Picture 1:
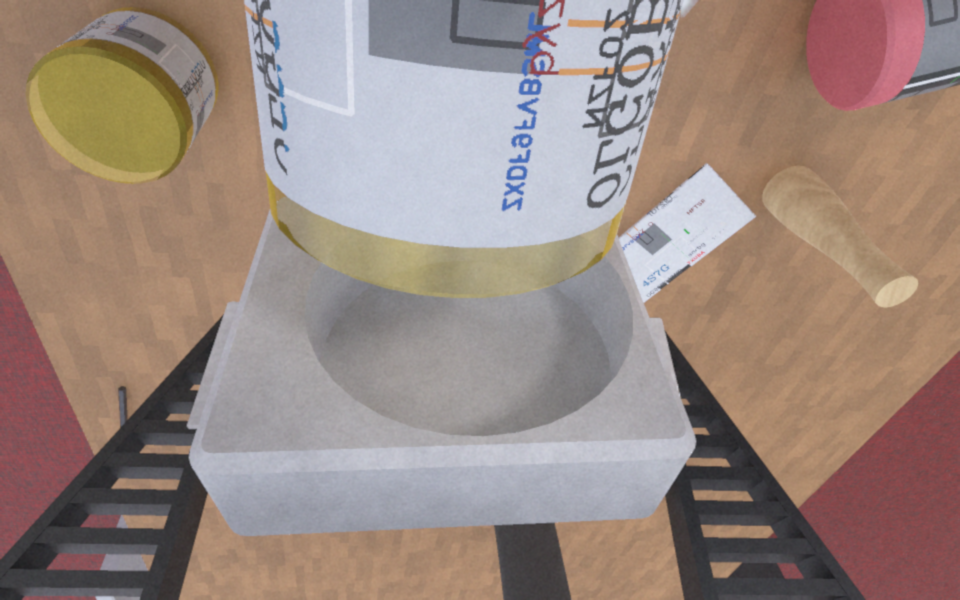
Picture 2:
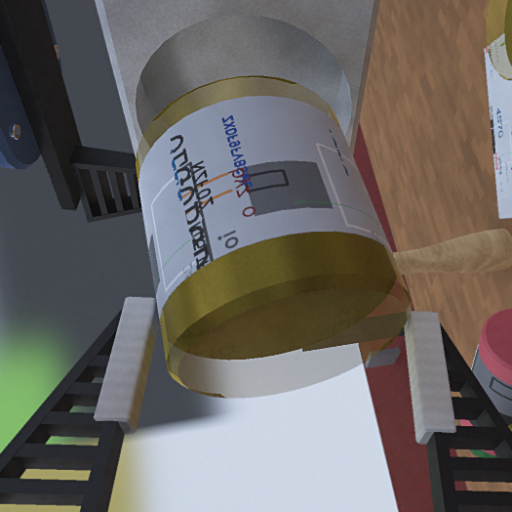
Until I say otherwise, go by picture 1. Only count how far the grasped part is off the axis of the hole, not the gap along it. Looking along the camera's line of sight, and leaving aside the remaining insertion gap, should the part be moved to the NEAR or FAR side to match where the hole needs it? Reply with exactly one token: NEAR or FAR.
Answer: FAR
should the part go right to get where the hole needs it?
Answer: yes
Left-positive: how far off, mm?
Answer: 5.0 mm
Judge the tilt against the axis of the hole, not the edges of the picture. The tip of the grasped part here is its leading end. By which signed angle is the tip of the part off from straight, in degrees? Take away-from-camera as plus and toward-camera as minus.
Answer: -9°
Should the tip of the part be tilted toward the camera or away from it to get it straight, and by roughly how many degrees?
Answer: Away from the camera, 9°
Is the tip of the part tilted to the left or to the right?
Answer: The tip is tilted to the left.
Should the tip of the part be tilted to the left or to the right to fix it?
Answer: The tip should be tilted to the right.
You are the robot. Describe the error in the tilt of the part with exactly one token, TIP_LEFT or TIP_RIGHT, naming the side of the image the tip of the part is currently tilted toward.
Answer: TIP_LEFT
